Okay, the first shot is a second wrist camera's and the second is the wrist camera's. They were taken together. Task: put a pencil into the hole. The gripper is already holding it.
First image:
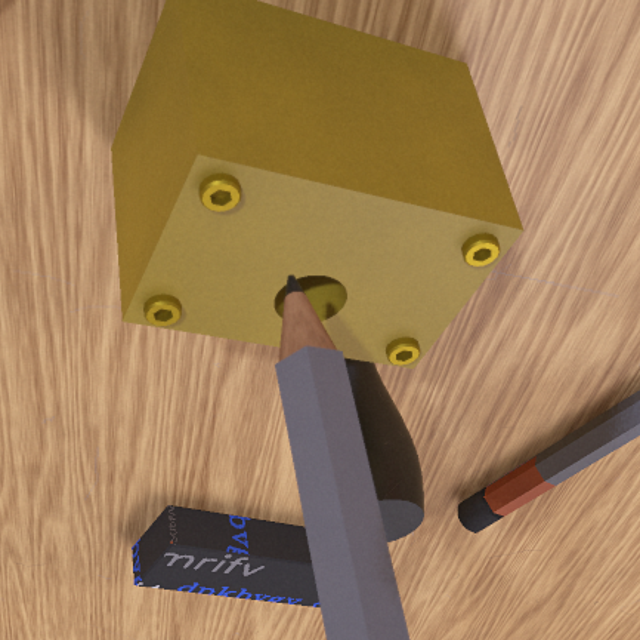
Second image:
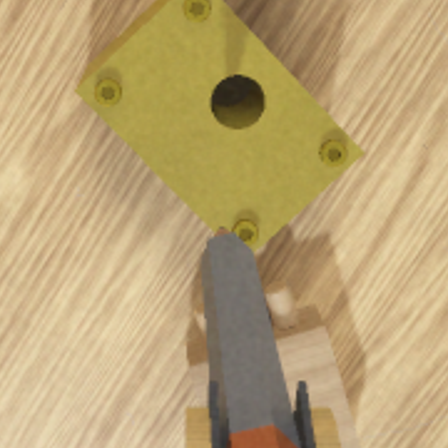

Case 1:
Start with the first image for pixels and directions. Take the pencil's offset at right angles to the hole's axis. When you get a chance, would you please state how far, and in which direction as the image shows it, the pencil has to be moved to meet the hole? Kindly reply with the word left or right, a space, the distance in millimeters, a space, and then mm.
right 2 mm
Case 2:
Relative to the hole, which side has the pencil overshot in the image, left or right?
Left
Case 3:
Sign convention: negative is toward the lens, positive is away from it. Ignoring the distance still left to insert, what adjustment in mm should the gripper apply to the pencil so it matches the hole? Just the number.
26
